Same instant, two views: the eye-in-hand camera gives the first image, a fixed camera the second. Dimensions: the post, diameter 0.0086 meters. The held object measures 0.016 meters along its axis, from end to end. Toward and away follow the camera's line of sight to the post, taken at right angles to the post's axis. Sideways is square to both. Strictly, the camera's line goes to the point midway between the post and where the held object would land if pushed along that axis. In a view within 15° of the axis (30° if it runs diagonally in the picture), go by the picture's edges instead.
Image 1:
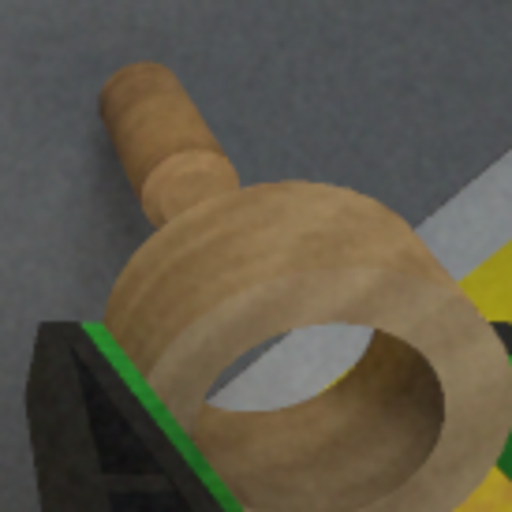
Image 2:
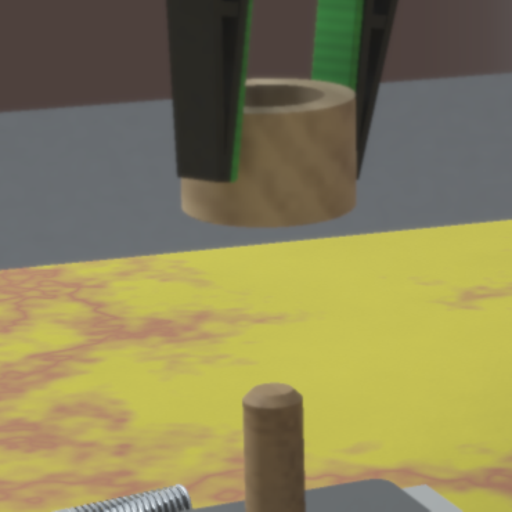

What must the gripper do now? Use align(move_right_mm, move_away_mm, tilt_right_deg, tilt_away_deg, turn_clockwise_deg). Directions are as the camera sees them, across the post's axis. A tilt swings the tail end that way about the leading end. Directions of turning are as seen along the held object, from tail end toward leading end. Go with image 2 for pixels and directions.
align(-0.2, -0.2, 0, 0, 0)
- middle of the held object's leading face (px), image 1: [264, 324]
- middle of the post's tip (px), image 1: [193, 199]
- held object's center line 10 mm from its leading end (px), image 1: [296, 385]
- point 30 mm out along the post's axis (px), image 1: [271, 344]
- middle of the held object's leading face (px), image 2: [269, 206]
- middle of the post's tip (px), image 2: [272, 389]
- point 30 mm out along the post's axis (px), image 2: [267, 181]
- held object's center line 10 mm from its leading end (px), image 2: [268, 135]
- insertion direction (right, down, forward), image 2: [0.01, 0.98, 0.21]
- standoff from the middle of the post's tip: 26 mm
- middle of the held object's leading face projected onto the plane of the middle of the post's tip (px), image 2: [274, 388]
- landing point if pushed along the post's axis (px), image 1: [196, 199]
